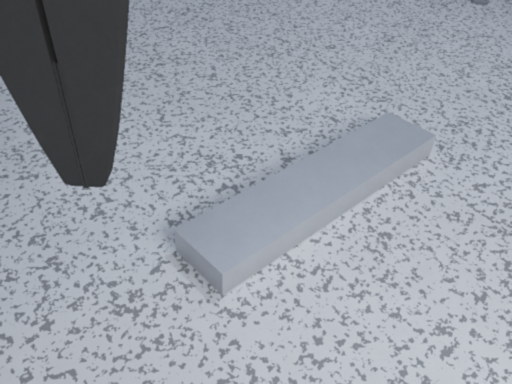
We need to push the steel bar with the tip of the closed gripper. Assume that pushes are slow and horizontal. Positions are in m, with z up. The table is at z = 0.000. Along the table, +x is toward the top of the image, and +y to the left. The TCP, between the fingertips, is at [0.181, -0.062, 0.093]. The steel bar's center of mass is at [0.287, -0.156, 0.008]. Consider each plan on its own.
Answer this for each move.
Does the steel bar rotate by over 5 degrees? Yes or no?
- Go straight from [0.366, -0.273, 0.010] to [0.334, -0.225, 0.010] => No
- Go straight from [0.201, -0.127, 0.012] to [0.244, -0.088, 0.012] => Yes
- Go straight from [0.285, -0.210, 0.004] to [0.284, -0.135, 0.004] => No
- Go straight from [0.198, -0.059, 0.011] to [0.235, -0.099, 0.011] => No
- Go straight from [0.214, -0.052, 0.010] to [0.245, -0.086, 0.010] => No
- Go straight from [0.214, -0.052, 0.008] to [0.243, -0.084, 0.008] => No
